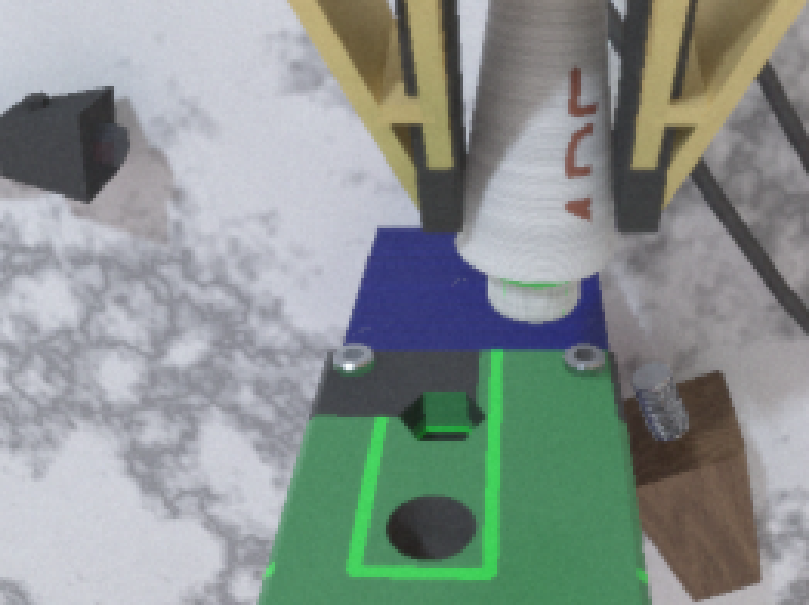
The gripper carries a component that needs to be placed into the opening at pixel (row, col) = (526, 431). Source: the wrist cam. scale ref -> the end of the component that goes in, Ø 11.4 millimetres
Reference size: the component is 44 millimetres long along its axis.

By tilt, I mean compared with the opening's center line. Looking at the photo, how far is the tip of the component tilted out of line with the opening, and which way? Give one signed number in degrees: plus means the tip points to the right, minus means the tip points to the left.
-2.0°

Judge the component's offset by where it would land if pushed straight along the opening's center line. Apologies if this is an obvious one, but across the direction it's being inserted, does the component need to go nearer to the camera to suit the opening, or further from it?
nearer

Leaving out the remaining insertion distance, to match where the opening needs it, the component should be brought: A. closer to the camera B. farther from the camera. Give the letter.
A

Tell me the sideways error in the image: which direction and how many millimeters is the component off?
Right, 14 mm

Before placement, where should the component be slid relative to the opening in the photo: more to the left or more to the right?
It should be slid more to the left.
